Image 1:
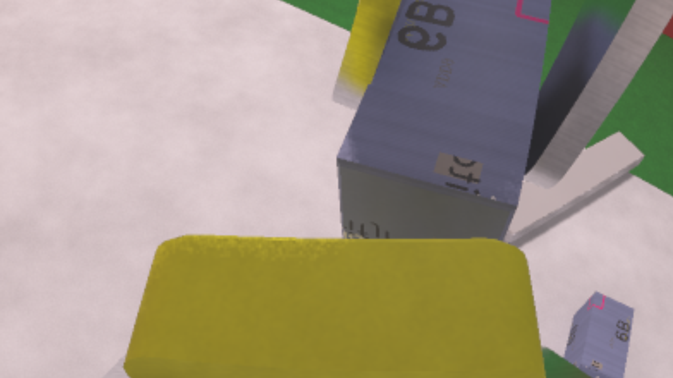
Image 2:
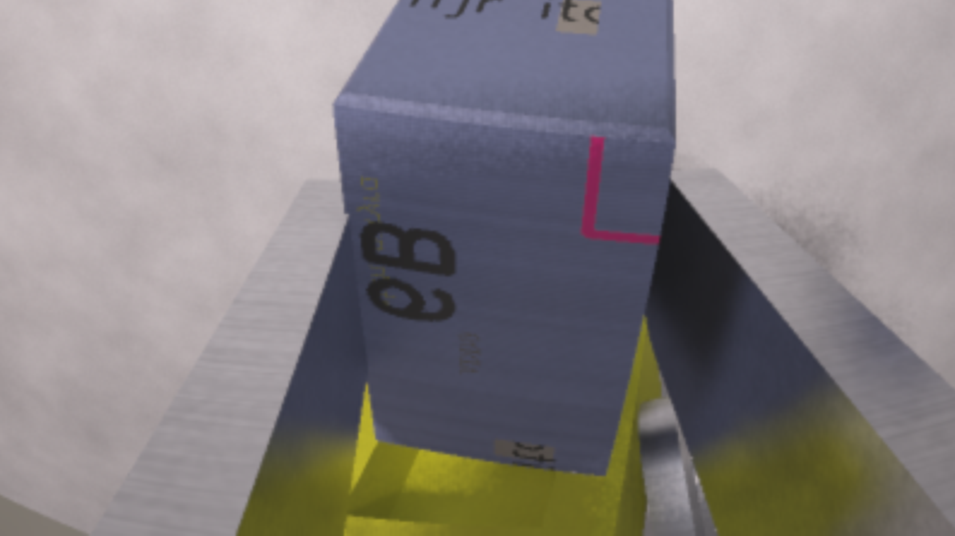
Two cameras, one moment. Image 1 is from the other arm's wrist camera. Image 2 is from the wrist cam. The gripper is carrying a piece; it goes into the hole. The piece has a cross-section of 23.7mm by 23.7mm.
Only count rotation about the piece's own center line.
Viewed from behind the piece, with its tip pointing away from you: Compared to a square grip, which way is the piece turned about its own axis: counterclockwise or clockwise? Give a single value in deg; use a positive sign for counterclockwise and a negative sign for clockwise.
-13
